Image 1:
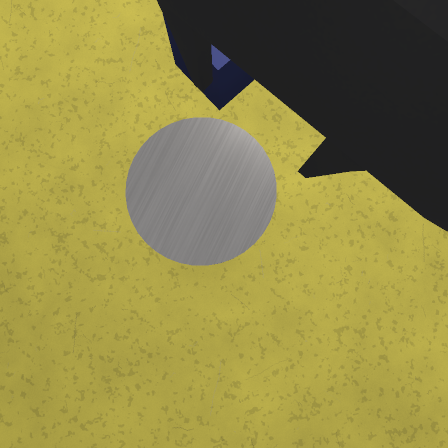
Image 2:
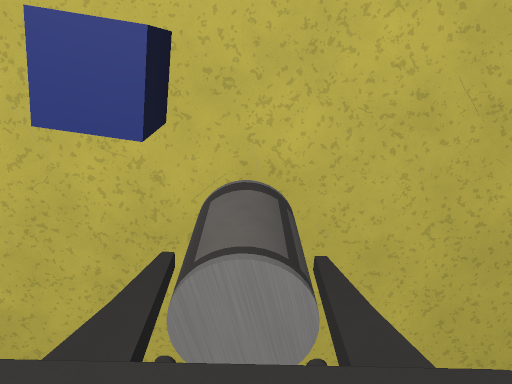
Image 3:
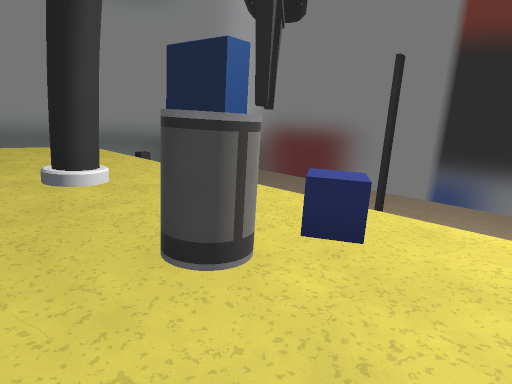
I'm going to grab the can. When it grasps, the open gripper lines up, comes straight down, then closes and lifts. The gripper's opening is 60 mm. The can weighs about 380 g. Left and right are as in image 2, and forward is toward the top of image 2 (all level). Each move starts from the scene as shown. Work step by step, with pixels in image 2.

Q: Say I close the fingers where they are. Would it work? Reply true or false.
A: Open fingertips: (174, 258) and (313, 262)
Their height above the table: 115 mm
Way in: clear.
Between the pads: nothing. They close 5 mm short of it.
Answer: false

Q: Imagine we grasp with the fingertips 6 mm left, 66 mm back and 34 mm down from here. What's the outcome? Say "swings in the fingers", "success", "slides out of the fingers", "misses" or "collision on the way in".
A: Open fingertips: (185, 326) and (288, 329)
Their height above the table: 81 mm
Way in: a finger hits the can at (294, 363).
Answer: collision on the way in

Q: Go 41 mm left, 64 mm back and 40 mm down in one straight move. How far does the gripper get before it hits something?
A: Path of the gripper's tip: (244, 260) to (177, 319)
Height above the table: 115 mm to 76 mm
After 12 mm, a finger hits the can at (297, 279).
Answer: About 12 mm
